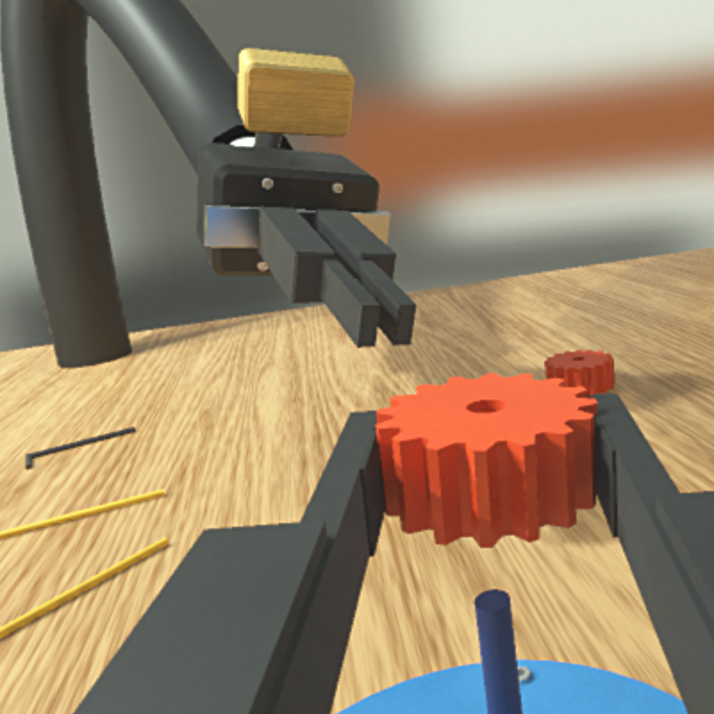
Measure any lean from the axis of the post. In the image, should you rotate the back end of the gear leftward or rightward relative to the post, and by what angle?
Leftward, 2°

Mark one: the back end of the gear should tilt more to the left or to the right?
left

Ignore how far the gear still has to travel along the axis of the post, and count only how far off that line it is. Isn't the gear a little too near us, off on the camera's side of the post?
No

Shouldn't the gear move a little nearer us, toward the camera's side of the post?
Yes

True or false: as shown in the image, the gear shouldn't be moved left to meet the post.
False
